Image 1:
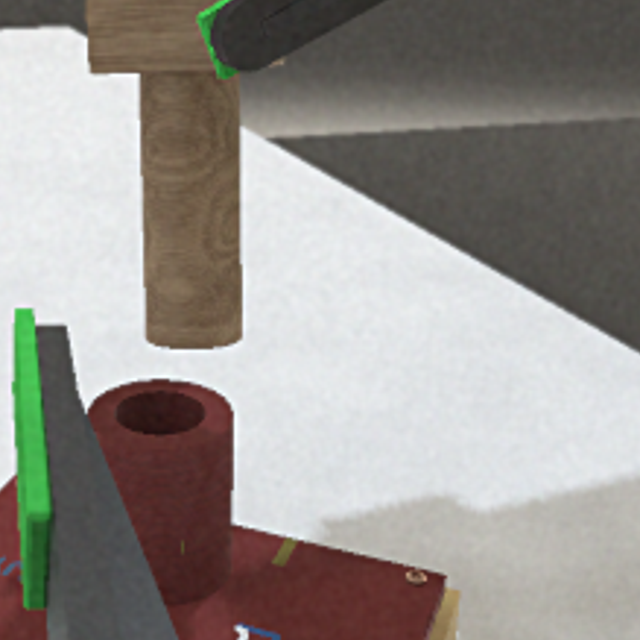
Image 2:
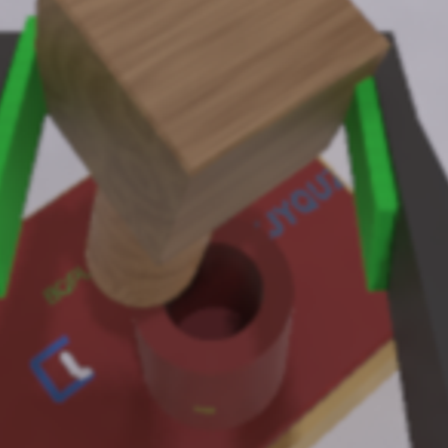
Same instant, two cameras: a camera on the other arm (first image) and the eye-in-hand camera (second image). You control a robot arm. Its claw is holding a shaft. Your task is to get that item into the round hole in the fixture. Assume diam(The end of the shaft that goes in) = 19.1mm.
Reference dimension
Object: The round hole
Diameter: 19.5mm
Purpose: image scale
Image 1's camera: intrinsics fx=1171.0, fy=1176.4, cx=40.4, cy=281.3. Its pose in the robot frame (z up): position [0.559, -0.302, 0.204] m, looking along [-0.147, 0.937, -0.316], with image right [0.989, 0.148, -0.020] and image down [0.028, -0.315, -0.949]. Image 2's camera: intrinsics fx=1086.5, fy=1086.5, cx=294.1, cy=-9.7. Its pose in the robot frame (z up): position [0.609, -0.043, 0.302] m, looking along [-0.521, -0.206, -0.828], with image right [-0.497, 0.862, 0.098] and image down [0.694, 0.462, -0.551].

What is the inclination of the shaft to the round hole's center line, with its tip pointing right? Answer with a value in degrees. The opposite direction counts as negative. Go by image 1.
0
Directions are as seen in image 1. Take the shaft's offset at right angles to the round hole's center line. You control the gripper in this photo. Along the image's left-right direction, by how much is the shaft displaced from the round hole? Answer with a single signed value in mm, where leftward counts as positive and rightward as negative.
-7.0 mm
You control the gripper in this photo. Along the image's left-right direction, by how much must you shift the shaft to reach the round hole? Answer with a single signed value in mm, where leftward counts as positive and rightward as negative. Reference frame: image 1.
+7.0 mm
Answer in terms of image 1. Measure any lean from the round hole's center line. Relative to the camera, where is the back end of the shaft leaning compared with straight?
Away from the camera
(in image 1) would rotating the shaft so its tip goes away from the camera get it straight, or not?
yes
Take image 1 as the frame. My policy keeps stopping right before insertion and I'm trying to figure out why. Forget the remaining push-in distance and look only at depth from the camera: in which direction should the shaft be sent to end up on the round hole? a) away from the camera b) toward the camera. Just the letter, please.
a
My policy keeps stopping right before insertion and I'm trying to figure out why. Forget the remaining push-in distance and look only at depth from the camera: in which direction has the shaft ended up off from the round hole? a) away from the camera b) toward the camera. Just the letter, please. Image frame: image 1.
b
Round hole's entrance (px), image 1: (159, 412)
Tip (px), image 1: (193, 337)
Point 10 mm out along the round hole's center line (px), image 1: (159, 370)
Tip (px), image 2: (142, 251)
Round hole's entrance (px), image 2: (212, 290)
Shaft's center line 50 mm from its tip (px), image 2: (180, 130)
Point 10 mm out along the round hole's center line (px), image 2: (212, 269)
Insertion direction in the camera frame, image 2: [-0.05, 0.60, 0.80]
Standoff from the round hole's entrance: 21.9 mm
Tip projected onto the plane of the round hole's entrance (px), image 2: (149, 298)
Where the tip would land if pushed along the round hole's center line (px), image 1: (194, 435)
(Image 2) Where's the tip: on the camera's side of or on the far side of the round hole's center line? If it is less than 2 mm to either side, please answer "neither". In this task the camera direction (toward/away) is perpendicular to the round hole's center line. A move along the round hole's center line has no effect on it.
neither
